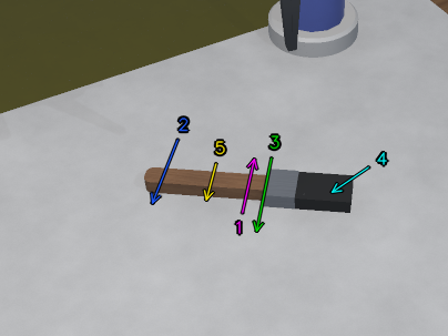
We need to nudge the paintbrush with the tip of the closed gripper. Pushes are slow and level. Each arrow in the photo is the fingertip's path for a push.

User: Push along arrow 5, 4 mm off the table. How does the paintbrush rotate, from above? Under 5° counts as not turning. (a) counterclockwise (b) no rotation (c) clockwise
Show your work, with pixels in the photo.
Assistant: The push goes from (216, 163) to (206, 199).
In the photo, it goes mostly down.
The center of mass is at (260, 187).
The push's line passes left of the center of mass.
Pushing down, left of the center of mass, turns it counterclockwise.
Answer: a
